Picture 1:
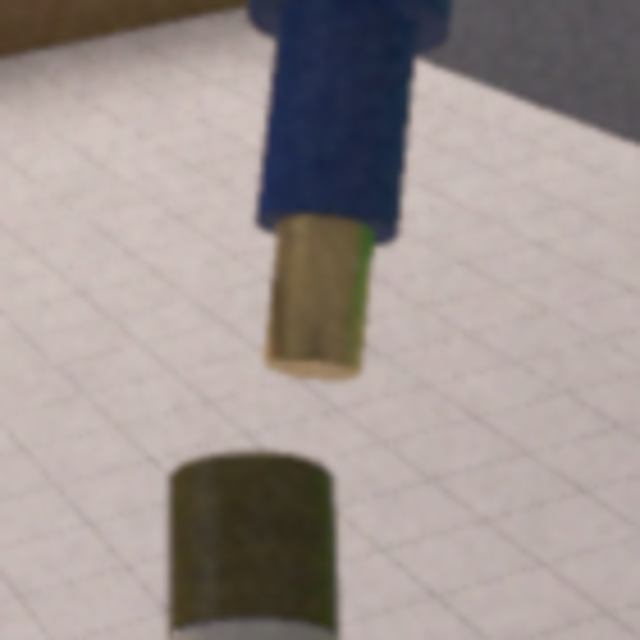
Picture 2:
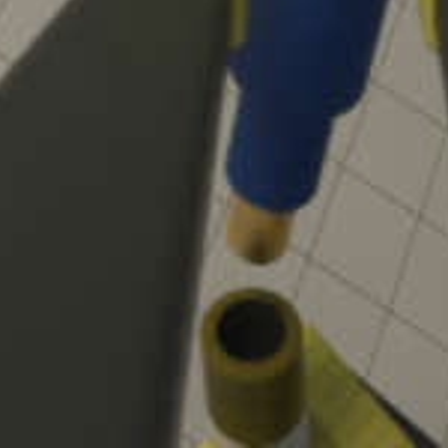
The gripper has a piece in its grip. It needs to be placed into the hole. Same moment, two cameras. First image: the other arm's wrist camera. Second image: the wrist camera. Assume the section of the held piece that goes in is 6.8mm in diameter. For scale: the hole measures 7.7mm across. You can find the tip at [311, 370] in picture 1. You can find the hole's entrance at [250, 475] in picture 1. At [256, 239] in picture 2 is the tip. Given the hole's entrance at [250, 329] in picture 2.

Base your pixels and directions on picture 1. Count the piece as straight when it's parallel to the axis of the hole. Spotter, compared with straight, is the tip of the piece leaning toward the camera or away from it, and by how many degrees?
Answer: Away from the camera, 10°

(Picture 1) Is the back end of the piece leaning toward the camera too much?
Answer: Yes

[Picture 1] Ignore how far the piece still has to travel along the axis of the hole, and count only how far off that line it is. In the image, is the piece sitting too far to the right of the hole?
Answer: Yes

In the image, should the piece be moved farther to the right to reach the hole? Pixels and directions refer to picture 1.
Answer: No

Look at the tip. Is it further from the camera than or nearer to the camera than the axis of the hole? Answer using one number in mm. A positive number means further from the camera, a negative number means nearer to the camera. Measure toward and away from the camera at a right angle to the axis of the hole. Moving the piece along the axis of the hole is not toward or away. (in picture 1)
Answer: 2.2

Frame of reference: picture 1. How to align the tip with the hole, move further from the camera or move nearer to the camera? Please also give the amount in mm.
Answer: 2.2 mm nearer

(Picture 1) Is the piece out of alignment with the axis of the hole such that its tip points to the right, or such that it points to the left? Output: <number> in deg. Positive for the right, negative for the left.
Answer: -7
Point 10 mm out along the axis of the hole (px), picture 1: [248, 332]
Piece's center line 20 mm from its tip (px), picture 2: [288, 100]
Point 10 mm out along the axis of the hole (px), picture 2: [246, 263]
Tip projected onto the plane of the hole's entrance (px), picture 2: [259, 291]
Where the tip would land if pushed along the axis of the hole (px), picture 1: [315, 484]
